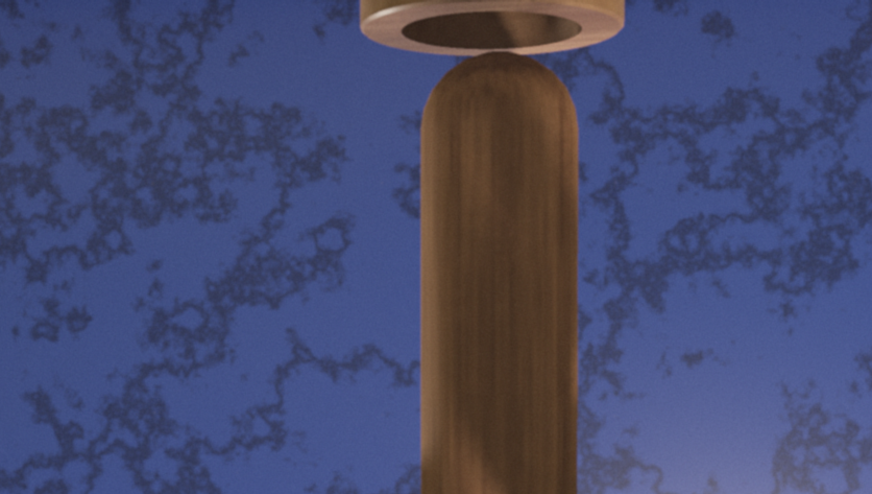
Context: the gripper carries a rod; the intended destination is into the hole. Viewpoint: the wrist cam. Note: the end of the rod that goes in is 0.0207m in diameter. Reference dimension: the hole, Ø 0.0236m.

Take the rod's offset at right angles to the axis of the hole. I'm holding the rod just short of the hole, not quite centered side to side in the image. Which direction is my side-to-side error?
Rightward.
